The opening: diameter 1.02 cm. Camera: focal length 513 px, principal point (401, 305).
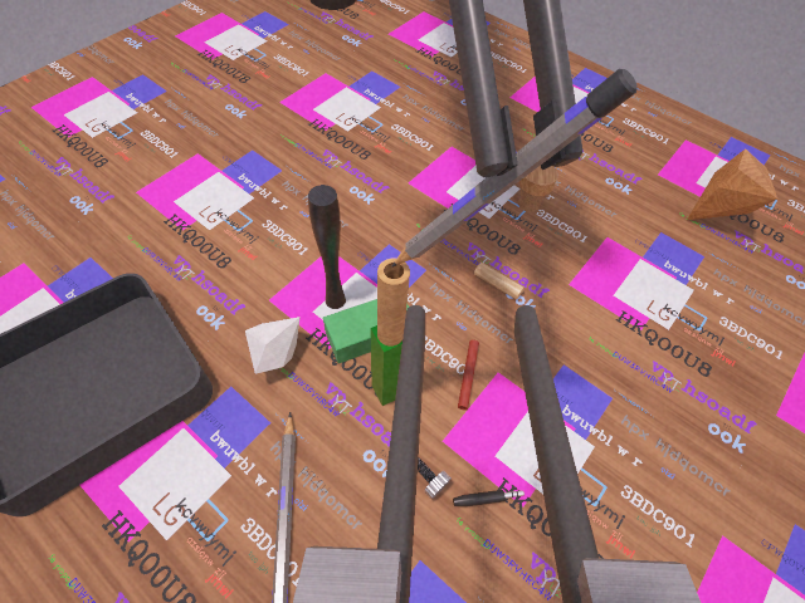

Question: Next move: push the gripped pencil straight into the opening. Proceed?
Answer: Not yet. Tilt the gripped pencil's top 32° left and 4° away from the camera, pivoting on its leading end. Shift the gripped pencil 0.8 mm right and 2.6 mm towards the camera. Then slide it straight in.
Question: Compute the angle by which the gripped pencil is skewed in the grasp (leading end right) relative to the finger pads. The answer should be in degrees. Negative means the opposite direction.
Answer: -29
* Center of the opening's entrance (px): (393, 270)
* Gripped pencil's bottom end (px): (392, 266)
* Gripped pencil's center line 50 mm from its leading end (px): (455, 216)
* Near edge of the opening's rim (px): (393, 279)
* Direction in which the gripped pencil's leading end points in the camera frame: [-0.56, 0.37, 0.74]
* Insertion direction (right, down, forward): [-0.04, 0.53, 0.85]
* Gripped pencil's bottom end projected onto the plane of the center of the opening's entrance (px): (392, 266)
